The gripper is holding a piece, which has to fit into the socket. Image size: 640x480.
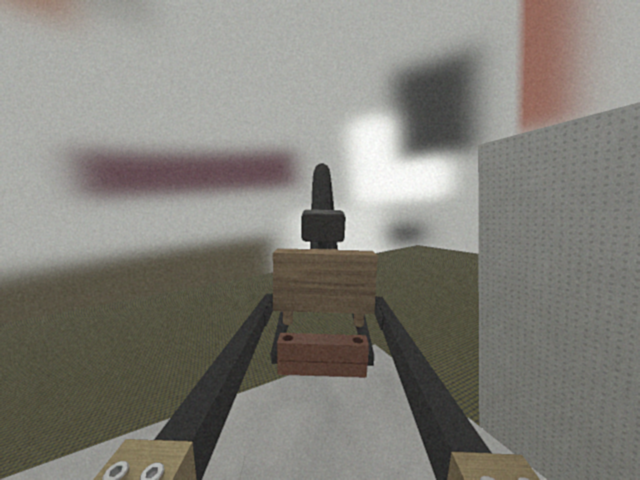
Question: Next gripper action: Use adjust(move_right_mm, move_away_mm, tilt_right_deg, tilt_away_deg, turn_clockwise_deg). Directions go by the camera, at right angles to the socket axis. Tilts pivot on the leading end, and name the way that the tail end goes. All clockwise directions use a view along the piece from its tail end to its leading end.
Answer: adjust(0.0, 0.0, 0, 0, 0)

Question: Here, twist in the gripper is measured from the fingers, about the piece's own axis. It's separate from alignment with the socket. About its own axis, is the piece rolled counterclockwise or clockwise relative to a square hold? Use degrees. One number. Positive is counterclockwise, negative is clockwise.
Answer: 0
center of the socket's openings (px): (322, 339)
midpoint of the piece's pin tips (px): (323, 323)
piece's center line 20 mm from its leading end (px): (323, 294)
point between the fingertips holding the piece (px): (323, 299)
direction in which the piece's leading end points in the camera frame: [-0.02, 0.99, 0.16]

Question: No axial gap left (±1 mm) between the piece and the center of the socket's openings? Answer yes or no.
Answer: no
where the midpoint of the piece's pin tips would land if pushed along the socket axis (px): (322, 339)
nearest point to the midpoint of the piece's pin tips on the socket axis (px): (323, 323)
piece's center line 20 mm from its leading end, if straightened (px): (323, 294)
